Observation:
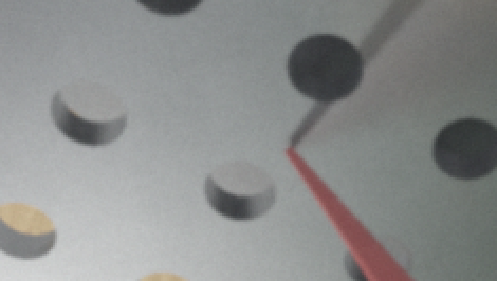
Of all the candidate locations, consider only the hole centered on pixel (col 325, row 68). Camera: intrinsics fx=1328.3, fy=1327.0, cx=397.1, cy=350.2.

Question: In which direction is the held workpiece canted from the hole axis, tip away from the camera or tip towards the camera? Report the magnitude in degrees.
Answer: towards, 6 deg
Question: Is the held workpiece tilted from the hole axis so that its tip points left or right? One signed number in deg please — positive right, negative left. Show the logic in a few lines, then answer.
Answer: Tip at (289, 150)
20 mm back along its center line: (361, 242)
If it were straight, that would be at (282, 238)
The difference has a component of 80.0 px right
At about 7.93 px/mm, that's 80.0 / 7.93 = 10.1 mm
Its rear end leans asin(10.1 / 20) = 30° that way, so its tip points left
So: -30
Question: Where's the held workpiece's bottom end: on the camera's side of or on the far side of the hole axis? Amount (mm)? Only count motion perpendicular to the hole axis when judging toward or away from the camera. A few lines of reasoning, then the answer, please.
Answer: Tip at (289, 150), hole at (325, 68)
Gap along the axis ≈ 0.5 mm
Pushed straight in, it lands at (289, 148)
Its miss has a component of 83.0 px away from the camera
Scale that way ≈ 6.53 px/mm
Offset = 83.0 / 6.53 = 12.7 mm
So: far side, 12.7 mm
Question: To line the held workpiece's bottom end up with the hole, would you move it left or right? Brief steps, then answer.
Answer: Tip at (289, 150), hole at (325, 68)
Gap along the axis ≈ 0.5 mm
Pushed straight in, it lands at (289, 148)
Its miss has a component of 30.7 px left
Scale that way ≈ 7.53 px/mm
Offset = 30.7 / 7.53 = 4.1 mm
So: right
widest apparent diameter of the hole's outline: 77 px
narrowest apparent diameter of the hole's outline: 68 px
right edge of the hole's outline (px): (363, 71)
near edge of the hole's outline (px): (328, 33)
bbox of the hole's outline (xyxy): [287, 33, 363, 102]
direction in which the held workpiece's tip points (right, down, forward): [-0.51, -0.67, 0.54]
